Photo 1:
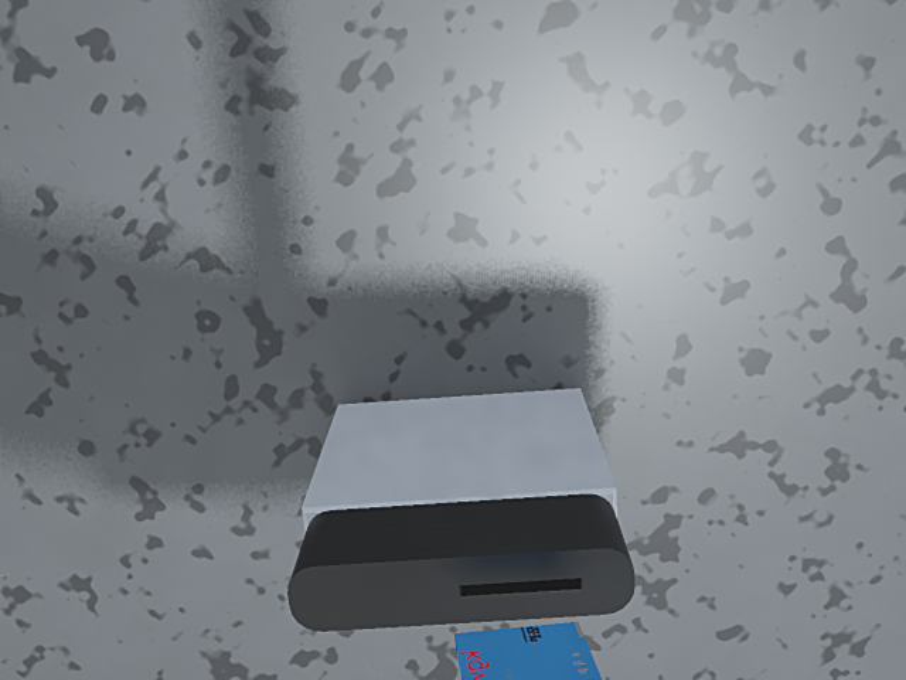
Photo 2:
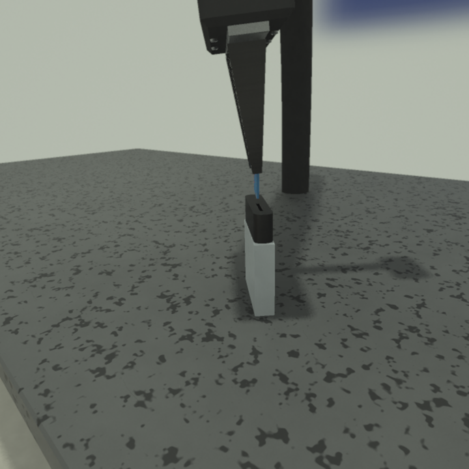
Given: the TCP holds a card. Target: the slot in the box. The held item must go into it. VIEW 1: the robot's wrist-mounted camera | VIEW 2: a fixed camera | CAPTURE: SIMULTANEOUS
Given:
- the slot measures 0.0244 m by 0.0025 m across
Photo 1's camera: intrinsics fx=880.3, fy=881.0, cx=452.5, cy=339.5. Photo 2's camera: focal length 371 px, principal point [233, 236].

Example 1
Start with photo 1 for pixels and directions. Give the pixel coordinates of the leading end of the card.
[516, 631]
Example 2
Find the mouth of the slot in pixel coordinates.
[520, 588]
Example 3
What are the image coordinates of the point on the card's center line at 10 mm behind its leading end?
[526, 665]
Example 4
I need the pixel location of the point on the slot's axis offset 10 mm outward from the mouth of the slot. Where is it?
[524, 618]
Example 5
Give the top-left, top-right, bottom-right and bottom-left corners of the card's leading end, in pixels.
[454, 632], [577, 620], [577, 630], [454, 642]
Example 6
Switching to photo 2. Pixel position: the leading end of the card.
[256, 193]
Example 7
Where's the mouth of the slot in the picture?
[259, 207]
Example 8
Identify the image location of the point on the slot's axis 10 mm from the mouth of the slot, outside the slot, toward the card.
[259, 195]
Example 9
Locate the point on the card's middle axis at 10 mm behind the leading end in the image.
[256, 181]
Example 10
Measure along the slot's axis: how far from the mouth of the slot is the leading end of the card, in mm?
10.9 mm
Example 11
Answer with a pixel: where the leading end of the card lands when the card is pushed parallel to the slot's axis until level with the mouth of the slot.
[256, 206]
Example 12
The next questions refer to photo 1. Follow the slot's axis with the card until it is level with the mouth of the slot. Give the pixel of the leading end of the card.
[513, 598]
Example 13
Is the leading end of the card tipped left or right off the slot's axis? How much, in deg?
7° left
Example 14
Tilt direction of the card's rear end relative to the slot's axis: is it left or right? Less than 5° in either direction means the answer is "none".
Right
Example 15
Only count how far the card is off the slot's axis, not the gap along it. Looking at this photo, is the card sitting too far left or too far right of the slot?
It's sitting too far left.
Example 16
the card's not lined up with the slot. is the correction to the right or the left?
to the right
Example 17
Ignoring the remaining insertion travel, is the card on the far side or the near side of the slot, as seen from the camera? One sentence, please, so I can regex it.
It is on the far side.
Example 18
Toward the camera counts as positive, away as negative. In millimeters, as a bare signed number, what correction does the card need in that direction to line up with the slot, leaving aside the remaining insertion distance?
2.2
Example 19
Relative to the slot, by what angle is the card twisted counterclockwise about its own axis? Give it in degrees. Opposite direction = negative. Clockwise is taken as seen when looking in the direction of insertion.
-3
